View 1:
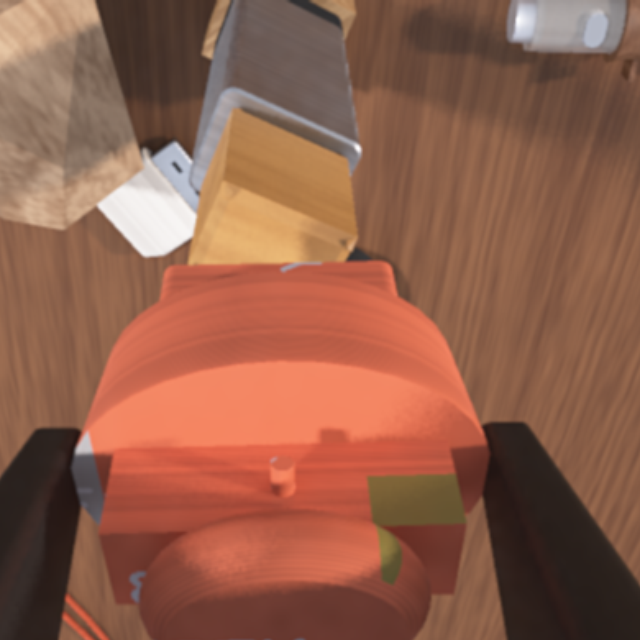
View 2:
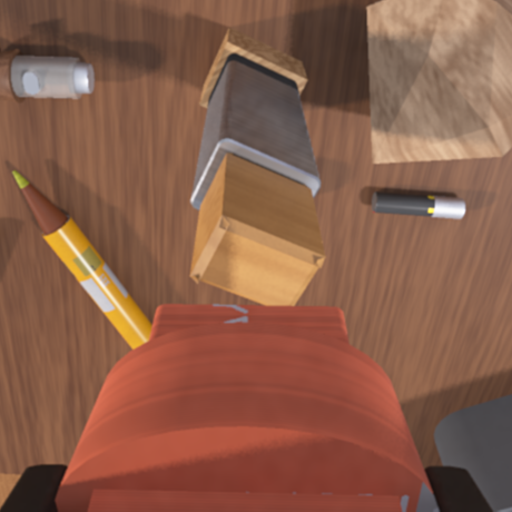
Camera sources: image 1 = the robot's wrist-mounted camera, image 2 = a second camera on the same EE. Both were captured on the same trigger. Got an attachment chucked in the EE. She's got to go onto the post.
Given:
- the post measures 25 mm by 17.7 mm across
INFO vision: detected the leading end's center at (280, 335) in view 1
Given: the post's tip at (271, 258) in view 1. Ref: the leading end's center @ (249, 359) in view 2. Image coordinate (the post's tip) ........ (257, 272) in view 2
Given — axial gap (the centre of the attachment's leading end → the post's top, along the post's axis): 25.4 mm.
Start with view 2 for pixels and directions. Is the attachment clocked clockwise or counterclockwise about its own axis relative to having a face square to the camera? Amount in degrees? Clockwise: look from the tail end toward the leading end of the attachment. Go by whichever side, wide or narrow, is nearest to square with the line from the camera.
counterclockwise, 1 deg
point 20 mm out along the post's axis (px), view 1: (269, 322)
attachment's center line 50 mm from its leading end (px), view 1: (285, 604)
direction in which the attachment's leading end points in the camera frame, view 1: [-0.04, -0.67, 0.74]
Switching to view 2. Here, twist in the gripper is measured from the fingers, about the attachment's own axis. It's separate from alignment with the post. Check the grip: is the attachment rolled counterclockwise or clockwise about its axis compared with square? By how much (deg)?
0 deg
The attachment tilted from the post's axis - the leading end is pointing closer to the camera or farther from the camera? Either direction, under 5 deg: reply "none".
none
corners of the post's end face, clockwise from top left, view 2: (222, 220), (324, 262), (288, 318), (190, 281)
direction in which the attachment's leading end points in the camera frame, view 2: [0.02, -0.48, 0.88]
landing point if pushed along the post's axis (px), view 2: (249, 276)
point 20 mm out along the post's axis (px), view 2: (258, 333)
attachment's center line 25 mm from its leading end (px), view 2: (246, 481)
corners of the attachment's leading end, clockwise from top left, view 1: (162, 264), (392, 259), (382, 397), (181, 401)
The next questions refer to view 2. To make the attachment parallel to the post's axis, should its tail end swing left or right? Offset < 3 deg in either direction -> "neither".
neither
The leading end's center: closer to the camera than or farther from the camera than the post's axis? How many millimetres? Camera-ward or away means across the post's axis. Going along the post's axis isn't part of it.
farther, 1 mm
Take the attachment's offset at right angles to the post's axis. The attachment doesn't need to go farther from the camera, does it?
No, it doesn't.
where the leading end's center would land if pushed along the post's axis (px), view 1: (281, 251)
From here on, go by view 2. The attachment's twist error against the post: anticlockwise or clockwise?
The twist error is anticlockwise.
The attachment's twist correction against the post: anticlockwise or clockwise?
The twist correction is clockwise.
